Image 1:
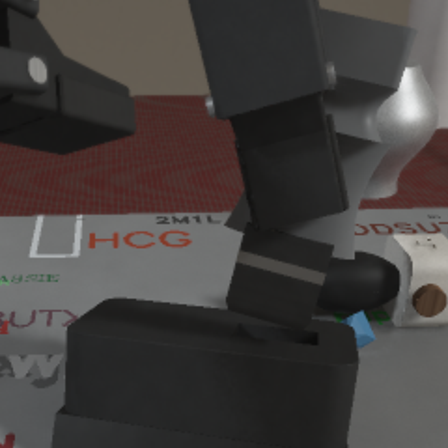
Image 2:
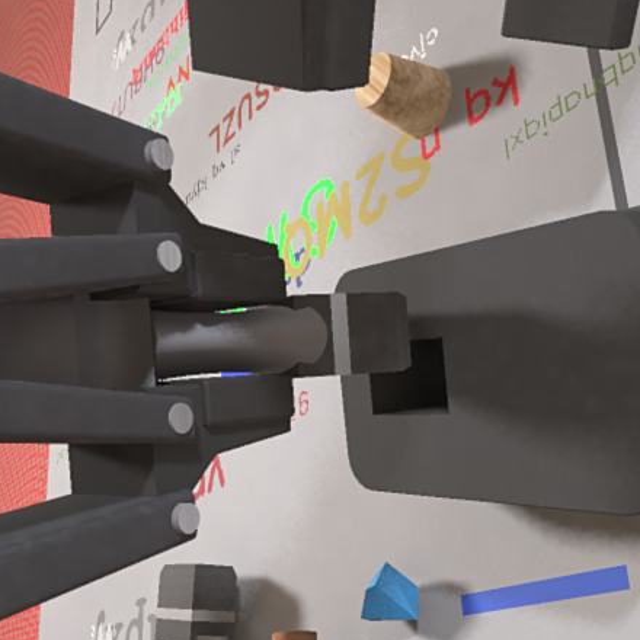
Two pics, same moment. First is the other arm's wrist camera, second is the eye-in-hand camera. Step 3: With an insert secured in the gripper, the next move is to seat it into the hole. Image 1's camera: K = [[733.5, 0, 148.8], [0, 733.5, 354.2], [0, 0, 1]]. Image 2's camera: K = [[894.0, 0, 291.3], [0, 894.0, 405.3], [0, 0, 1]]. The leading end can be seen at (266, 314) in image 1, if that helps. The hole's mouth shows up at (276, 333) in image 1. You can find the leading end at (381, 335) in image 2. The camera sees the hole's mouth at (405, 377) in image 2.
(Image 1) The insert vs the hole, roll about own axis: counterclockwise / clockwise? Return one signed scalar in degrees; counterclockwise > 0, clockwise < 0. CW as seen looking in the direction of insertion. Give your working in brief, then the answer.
Across its leading end, its midline runs from (231, 304) to (302, 324)
Matched to the hole, that would run from (231, 304) to (302, 324)
So it's rolled about 0°
Answer: 0
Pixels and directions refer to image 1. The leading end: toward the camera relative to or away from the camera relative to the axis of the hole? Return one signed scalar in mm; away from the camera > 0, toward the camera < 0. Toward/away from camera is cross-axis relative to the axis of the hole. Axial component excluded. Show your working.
Image 1: leading end at (266, 314), hole at (276, 333)
Image 2: leading end at (381, 335), hole at (405, 377)
Let g be the gap along the axis, d the offset away from image 1's camera, and s the offset to the right in image 1
s ≈ -3.2 mm
In image 1 it looks 4.9 mm out along the axis: 0.97 g + 0.25 d = 4.9
In image 2 it looks -8.8 mm across the axis (down is positive): 1.0 d + 0.01 s = -8.8
Solving: g = 7.3 mm, d = -8.8 mm
Answer: -8.8
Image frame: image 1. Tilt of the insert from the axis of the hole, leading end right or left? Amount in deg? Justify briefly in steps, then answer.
Leading end at (266, 314)
50 mm back along its center line: (321, 127)
If it were straight, that would be at (288, 122)
The difference has a component of 33.8 px right
At about 4.07 px/mm, that's 33.8 / 4.07 = 8.3 mm
Its back end leans asin(8.3 / 50) = 10° that way, so its leading end points left
Answer: left, 10°
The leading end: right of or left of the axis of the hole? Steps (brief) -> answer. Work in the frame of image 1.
Leading end at (266, 314), hole at (276, 333)
Gap along the axis ≈ 7.4 mm
Pushed straight in, it lands at (264, 340)
Its miss has a component of 11.6 px left
Scale that way ≈ 3.61 px/mm
Offset = 11.6 / 3.61 = 3.2 mm
Answer: left
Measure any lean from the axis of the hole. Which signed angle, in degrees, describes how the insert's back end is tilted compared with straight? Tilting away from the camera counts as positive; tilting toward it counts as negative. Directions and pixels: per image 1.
-3°
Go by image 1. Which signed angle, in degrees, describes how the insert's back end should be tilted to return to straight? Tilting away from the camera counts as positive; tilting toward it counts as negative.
+3°
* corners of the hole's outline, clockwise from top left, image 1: (238, 322), (318, 332), (317, 345), (232, 335)
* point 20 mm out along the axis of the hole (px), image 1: (284, 264)
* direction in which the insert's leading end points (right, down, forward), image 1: [-0.22, 0.91, 0.36]
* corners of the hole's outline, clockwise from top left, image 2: (365, 344), (442, 335), (449, 414), (372, 415)
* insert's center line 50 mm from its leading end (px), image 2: (129, 347)
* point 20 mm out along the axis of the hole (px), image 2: (326, 387)
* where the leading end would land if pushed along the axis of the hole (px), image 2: (410, 332)
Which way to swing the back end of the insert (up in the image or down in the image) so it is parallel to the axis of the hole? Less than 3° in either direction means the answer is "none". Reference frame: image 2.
none
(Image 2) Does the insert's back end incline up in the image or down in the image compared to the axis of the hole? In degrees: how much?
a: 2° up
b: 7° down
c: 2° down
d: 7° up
a
